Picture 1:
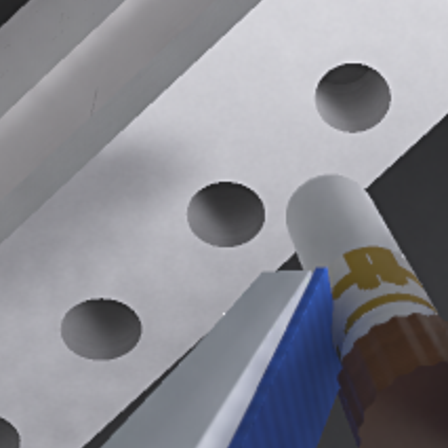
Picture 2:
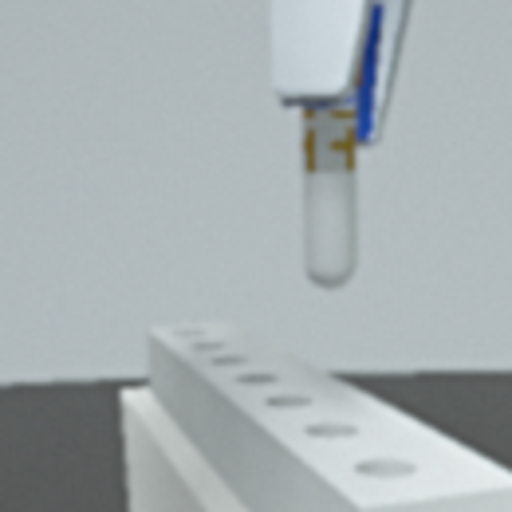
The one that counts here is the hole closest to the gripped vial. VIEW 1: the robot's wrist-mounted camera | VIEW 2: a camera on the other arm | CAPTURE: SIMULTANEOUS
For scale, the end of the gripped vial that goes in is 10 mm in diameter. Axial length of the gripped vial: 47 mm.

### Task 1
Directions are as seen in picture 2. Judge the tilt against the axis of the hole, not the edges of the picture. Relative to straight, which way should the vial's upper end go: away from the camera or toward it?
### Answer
Its upper end should go away from the camera.
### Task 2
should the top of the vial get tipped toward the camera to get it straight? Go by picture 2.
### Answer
no
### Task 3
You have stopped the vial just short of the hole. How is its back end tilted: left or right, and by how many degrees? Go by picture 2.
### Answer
Left, 1.8°
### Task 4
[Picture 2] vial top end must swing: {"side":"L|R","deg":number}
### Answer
{"side":"R","deg":1.8}
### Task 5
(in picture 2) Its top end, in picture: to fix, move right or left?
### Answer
right
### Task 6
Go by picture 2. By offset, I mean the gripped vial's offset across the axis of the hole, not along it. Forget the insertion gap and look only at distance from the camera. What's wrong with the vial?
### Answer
Too far from the camera.
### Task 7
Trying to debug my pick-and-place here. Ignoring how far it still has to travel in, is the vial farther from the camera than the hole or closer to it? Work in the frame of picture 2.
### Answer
Farther
